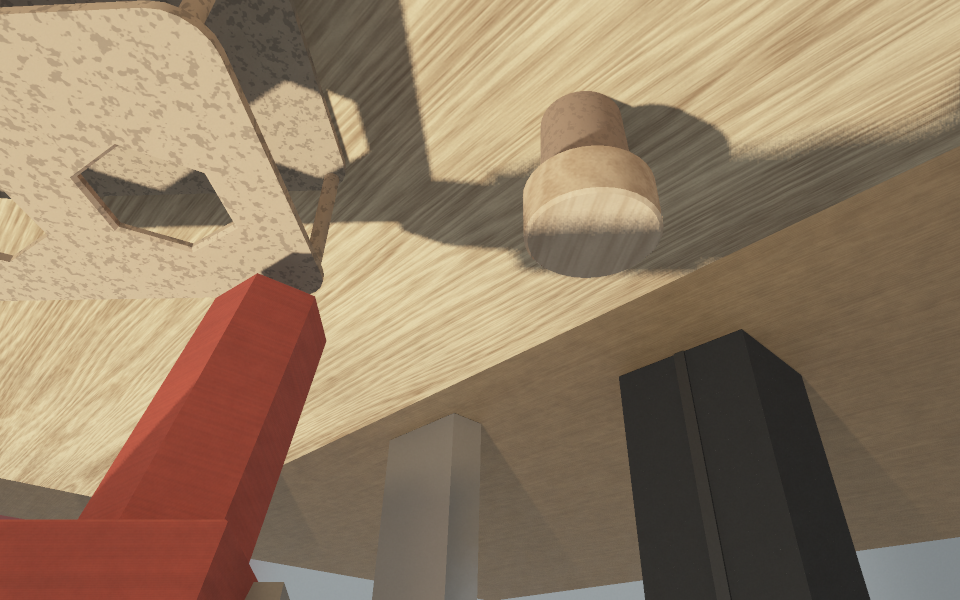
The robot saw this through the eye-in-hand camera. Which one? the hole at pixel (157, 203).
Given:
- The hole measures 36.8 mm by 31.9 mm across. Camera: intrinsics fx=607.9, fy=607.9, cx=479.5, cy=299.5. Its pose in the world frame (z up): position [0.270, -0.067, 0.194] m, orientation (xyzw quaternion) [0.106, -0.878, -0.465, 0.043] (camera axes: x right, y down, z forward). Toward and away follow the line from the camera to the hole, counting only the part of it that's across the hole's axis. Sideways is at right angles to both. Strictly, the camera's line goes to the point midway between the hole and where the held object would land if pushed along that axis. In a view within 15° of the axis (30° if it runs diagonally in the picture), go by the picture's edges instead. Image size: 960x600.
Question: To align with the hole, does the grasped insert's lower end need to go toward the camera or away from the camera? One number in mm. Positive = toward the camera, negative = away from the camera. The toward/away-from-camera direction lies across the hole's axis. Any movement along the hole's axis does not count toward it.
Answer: +14.3

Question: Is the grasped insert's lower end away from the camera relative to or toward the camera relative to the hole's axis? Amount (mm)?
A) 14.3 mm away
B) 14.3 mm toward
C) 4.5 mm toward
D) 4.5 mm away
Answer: A
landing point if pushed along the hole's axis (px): [283, 276]

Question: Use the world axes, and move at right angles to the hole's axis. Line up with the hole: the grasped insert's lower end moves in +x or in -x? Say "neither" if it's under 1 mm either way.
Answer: +x
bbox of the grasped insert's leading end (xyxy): [217, 276, 325, 359]
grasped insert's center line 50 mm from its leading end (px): [201, 468]

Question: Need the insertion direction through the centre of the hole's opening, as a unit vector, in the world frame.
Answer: [0.00, 0.00, -1.00]

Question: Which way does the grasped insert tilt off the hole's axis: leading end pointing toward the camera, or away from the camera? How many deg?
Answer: away, 16.1°

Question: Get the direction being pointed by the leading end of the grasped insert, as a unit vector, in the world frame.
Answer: [-0.08, 0.31, -0.95]
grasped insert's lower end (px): [272, 320]

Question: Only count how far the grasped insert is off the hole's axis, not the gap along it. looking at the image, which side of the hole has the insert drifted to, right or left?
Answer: right
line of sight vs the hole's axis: 53.3°

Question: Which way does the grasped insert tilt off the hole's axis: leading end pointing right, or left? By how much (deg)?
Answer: right, 9.2°

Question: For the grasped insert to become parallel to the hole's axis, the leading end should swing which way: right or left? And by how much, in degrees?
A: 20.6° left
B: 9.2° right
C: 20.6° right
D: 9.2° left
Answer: D
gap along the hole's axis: 15.2 mm

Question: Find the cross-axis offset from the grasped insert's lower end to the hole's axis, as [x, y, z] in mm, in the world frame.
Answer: [30.0, -23.6, 0.0]
